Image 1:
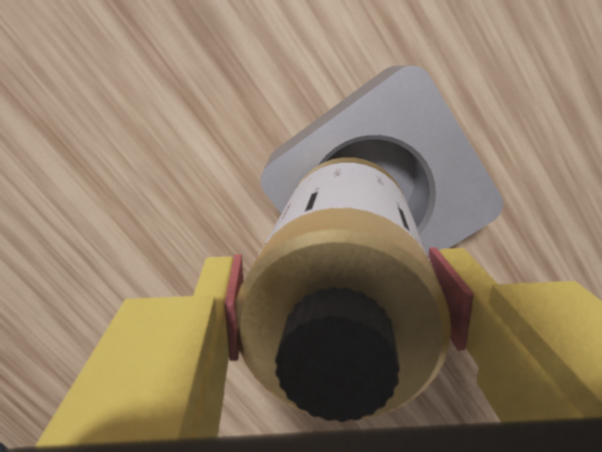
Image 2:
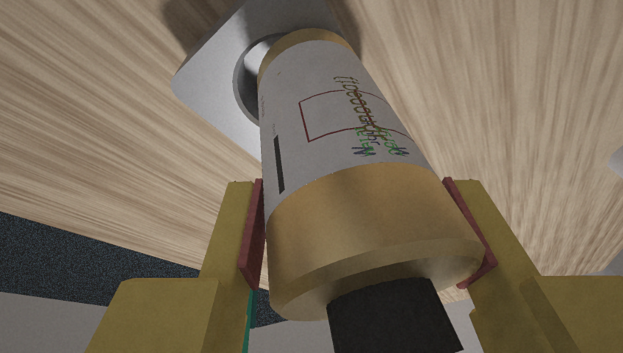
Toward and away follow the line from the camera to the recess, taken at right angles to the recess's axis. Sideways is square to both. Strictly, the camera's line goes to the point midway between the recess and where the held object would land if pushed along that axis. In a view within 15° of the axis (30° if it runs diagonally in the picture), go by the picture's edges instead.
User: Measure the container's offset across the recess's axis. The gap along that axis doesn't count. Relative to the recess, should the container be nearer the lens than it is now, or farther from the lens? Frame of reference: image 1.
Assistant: Nearer
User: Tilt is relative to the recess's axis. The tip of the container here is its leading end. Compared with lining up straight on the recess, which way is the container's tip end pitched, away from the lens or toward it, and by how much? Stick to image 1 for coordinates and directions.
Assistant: Away from the lens, 4°
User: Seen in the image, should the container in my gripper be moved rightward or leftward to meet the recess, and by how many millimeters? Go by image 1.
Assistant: Rightward, 11.2 mm
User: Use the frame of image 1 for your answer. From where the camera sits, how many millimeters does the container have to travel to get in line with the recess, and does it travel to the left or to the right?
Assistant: 11.2 mm, to the right
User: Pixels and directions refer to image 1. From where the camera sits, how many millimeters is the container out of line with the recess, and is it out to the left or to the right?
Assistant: 11.2 mm, to the left
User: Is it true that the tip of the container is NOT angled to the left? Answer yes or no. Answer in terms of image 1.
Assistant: yes
